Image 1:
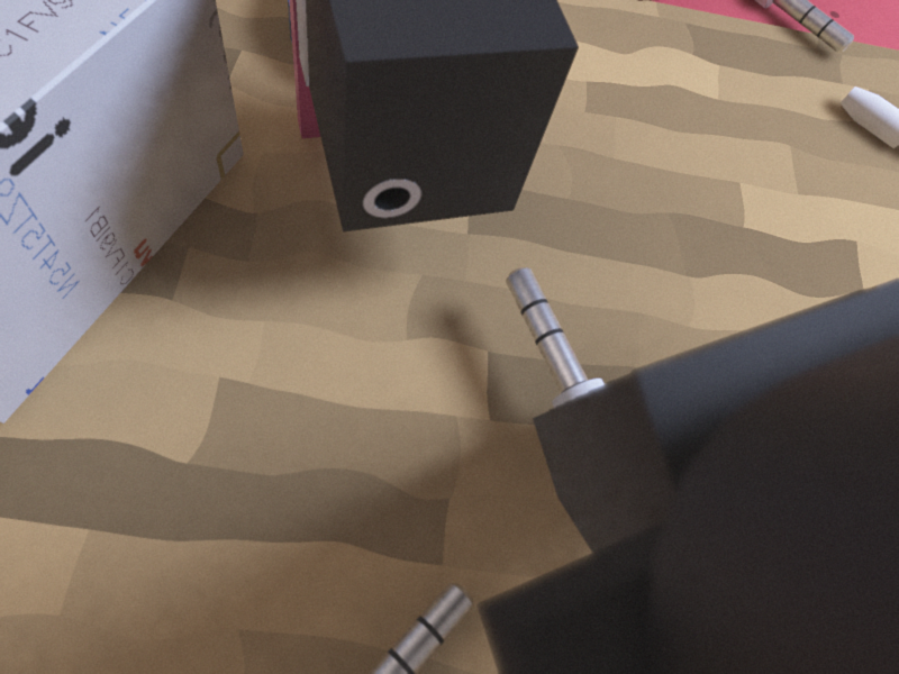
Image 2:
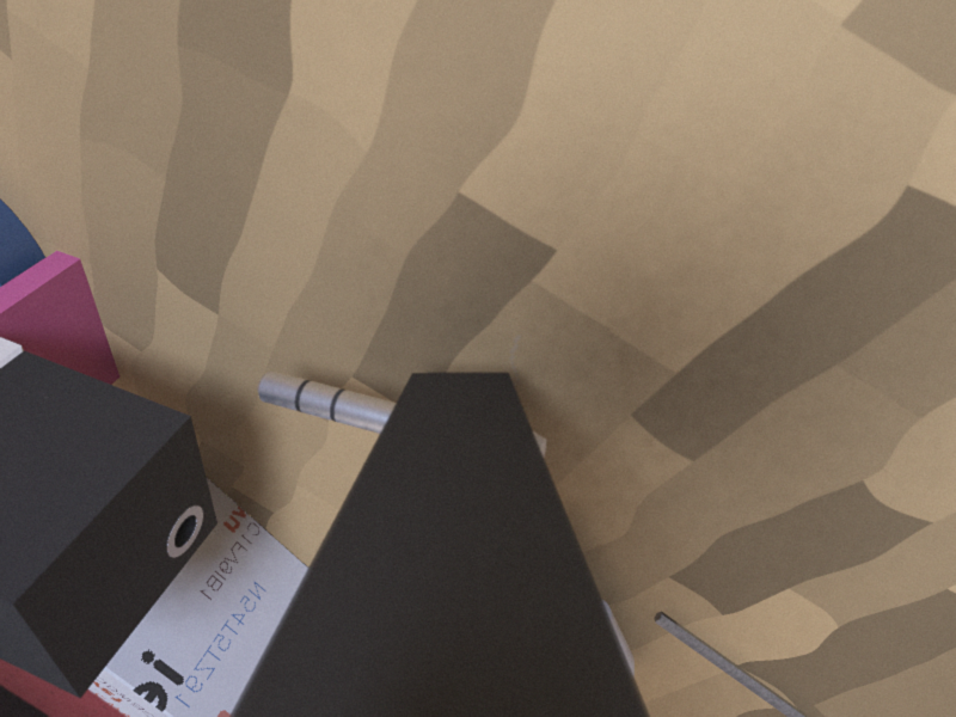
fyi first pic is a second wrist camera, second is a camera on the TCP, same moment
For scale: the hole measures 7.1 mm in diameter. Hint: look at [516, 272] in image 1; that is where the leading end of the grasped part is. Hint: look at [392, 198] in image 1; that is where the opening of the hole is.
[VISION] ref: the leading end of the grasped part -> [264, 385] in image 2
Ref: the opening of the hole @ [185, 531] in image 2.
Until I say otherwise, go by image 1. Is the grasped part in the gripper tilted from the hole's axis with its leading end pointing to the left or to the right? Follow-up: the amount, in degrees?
7 degrees left
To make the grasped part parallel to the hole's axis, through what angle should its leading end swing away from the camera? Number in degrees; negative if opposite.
3
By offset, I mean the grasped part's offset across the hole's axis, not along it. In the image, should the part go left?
Yes
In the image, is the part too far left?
No
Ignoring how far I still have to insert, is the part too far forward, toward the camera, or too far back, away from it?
It's too far back.
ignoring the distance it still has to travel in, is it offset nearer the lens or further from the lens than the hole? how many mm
further from the lens, 29 mm
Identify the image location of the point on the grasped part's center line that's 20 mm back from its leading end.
[555, 350]
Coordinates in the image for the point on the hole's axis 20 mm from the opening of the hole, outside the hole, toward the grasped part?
[417, 289]
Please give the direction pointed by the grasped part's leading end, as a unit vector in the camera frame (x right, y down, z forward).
[-0.37, -0.86, 0.35]
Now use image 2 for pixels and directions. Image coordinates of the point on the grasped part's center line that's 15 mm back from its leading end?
[331, 403]
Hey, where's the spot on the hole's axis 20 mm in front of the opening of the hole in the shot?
[270, 567]
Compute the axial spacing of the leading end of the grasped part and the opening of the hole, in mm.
8
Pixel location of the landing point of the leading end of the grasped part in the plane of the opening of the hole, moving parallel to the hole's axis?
[227, 371]
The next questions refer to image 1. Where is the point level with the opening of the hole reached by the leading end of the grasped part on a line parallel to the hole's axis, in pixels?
[506, 242]
